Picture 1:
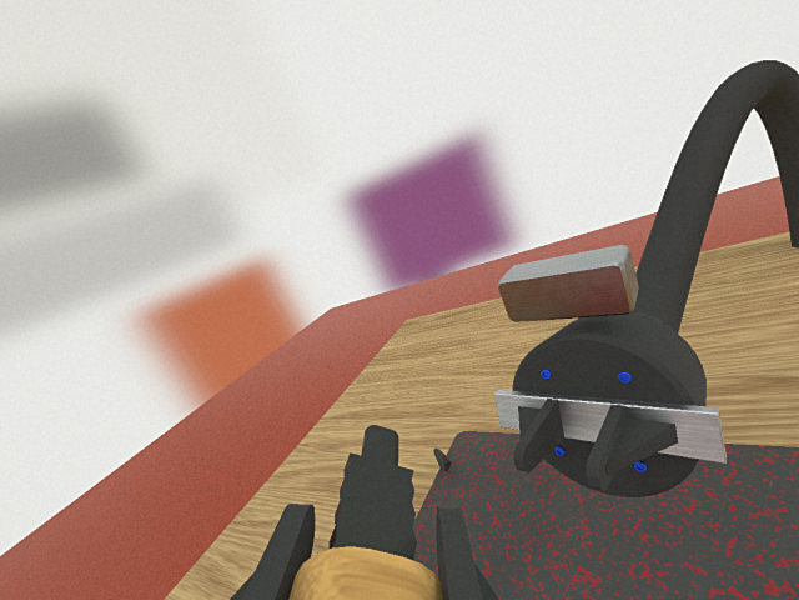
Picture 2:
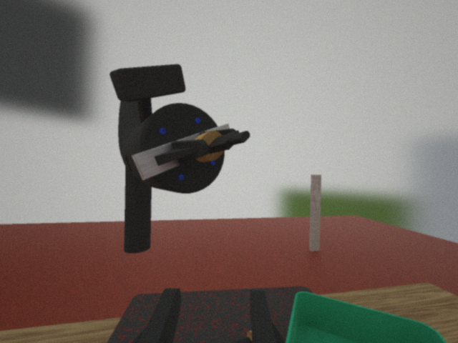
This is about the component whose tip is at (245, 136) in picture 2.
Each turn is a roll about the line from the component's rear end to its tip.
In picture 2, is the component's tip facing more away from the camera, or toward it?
toward

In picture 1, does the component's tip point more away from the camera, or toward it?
away

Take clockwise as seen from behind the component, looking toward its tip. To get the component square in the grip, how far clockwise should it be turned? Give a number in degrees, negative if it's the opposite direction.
-19

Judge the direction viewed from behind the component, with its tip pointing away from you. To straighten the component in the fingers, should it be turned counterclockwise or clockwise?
counterclockwise

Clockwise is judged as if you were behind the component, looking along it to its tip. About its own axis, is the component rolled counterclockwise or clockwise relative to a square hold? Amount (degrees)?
clockwise, 19°
